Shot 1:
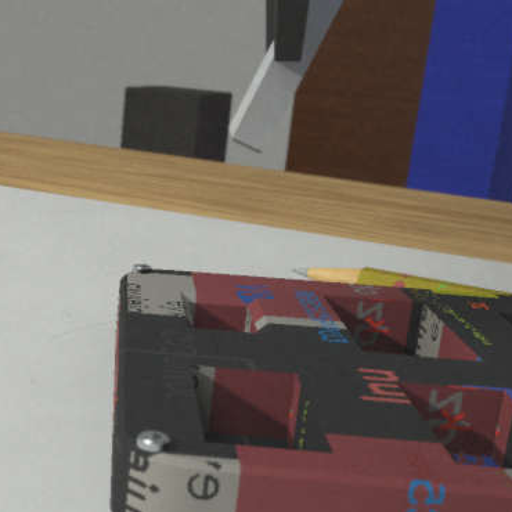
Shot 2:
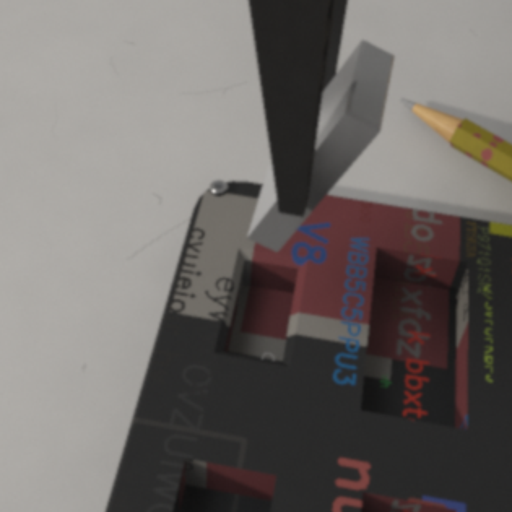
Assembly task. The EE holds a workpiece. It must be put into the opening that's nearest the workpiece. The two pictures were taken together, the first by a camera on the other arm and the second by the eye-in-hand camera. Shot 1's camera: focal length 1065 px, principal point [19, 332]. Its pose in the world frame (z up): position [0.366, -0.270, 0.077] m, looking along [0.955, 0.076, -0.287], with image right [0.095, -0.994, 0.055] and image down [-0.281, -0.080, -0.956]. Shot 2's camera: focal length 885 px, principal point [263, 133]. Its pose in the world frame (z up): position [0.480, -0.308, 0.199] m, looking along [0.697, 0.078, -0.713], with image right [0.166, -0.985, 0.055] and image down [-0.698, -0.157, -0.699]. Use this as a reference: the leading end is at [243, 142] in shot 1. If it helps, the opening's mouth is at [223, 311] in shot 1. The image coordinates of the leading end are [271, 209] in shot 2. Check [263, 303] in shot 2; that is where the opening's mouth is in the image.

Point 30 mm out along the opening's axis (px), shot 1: [238, 179]
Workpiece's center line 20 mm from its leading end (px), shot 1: [289, 54]
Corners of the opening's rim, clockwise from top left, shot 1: [188, 294], [248, 298], [262, 331], [196, 325]
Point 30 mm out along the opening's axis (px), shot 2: [270, 227]
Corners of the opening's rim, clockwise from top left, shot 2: [245, 254], [299, 264], [282, 357], [223, 347]
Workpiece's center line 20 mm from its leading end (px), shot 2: [312, 157]
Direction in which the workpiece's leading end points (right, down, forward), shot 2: [-0.40, 0.58, 0.71]
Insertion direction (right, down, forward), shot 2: [-0.05, 0.70, 0.71]
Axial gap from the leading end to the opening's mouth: 38.3 mm
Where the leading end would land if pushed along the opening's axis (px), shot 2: [261, 309]
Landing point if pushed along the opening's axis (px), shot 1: [224, 313]
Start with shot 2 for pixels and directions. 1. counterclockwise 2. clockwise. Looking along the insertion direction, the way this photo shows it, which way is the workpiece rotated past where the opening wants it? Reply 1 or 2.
2
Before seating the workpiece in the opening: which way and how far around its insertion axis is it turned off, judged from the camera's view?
clockwise 3°
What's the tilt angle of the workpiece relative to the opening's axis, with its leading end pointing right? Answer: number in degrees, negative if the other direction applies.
-21
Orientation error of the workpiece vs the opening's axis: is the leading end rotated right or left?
Left
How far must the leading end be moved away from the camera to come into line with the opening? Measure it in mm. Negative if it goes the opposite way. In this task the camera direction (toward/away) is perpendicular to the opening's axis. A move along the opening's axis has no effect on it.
1.6
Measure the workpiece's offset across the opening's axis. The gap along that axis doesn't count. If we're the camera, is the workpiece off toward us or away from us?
toward us
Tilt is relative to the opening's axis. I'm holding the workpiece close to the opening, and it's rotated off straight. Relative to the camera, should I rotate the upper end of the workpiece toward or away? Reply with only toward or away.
away
